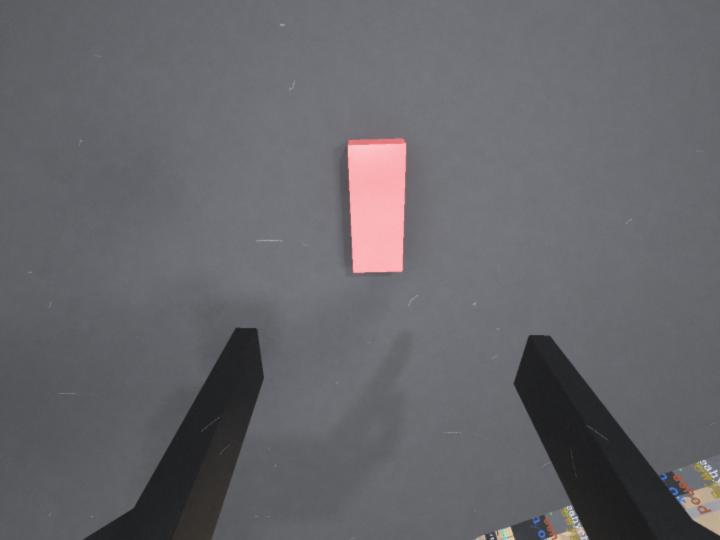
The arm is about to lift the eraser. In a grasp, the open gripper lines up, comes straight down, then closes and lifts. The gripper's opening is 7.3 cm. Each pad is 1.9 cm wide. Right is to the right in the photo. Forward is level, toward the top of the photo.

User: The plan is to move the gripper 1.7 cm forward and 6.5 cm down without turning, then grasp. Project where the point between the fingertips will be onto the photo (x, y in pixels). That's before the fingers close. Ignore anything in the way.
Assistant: (382, 219)

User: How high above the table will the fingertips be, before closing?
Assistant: 0.8 cm

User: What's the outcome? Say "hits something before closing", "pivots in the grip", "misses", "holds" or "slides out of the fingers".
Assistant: holds

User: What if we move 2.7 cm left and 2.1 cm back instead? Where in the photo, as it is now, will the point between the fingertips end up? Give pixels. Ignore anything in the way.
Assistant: (299, 408)

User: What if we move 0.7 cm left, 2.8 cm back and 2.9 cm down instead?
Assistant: (365, 361)
